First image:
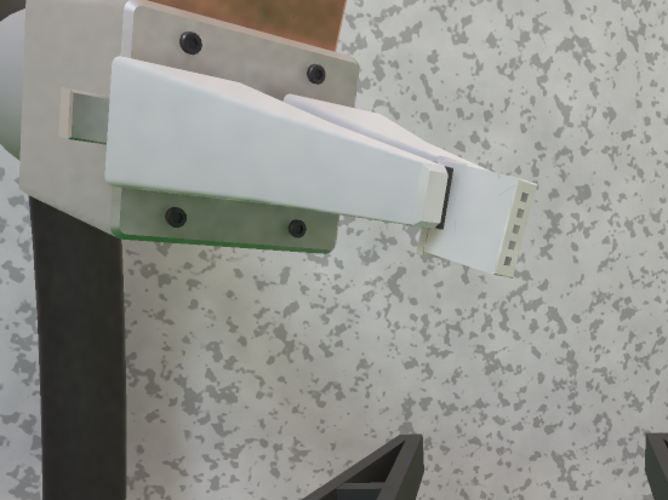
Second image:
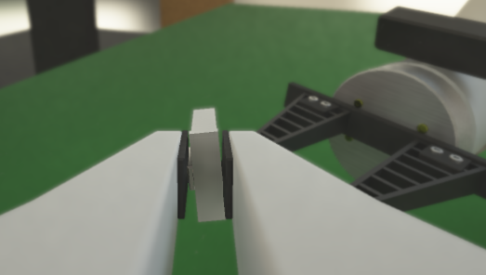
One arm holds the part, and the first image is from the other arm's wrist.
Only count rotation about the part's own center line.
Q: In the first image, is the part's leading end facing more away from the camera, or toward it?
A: Toward

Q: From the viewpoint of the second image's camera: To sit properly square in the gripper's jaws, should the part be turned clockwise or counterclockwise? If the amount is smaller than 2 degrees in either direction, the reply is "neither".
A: Clockwise

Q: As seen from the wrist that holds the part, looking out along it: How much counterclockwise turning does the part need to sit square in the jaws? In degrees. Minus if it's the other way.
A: -6
